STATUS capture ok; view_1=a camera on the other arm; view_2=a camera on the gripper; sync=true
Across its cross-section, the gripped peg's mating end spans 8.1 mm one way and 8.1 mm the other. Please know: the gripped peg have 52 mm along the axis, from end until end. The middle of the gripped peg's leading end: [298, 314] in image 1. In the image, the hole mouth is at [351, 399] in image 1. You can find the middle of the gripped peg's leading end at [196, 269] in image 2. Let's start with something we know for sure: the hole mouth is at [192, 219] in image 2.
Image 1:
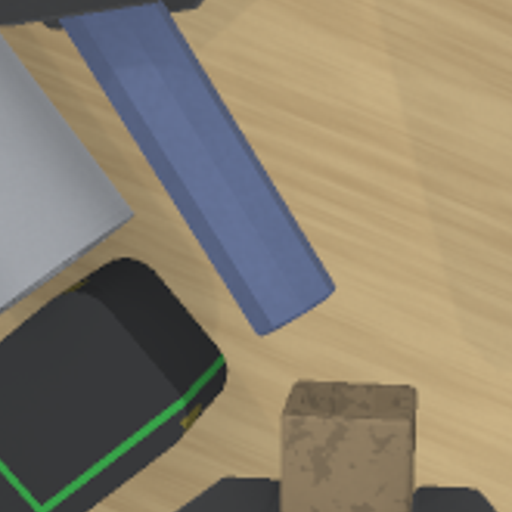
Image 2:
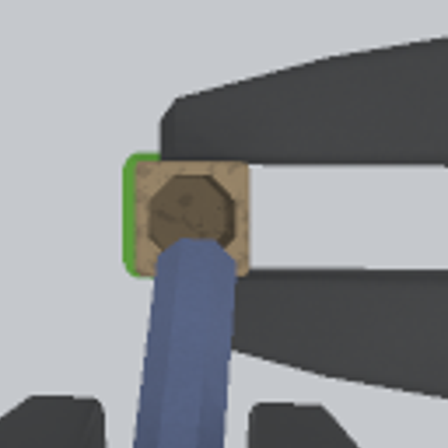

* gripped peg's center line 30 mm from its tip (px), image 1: [118, 22]
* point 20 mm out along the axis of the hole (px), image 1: [355, 188]
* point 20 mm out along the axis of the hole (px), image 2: [198, 222]
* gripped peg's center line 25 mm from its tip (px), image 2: [181, 428]
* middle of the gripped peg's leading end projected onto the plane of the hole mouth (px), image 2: [194, 266]
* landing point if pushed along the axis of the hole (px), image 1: [298, 397]
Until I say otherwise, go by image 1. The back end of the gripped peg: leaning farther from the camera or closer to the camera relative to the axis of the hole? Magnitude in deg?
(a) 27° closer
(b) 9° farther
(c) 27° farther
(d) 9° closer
b
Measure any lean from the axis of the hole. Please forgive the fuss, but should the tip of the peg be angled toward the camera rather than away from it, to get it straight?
No
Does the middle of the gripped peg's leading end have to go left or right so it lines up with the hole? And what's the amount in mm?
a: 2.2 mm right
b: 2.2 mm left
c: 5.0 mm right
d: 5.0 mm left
c
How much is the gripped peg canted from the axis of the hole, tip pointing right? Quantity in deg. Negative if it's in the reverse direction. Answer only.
33
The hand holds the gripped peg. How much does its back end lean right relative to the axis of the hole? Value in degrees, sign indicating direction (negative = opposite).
-33
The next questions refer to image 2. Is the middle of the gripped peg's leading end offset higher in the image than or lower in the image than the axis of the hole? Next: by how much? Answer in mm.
lower, 5.0 mm
